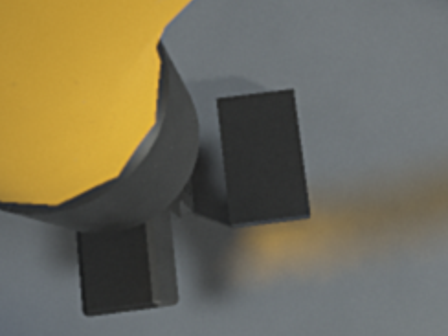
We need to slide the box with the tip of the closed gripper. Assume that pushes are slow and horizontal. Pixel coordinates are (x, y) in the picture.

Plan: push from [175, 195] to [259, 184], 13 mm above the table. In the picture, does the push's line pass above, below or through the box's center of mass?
Below it

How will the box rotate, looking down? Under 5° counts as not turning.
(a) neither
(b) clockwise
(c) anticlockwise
c
